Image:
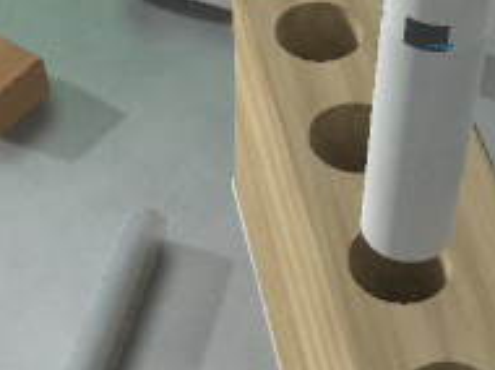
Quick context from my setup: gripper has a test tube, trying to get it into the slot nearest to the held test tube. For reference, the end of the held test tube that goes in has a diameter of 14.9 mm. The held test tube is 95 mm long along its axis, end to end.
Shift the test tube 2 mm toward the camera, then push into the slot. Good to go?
No. That move goes the wrong way. Move the test tube 2 mm away from the camera. Then slide it straight in.
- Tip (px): (406, 229)
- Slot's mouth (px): (399, 261)
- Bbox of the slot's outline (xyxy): [348, 221, 451, 304]
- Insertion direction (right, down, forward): [-0.01, 0.70, 0.72]
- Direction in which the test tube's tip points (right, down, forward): [-0.01, 0.70, 0.72]
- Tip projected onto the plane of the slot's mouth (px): (400, 272)
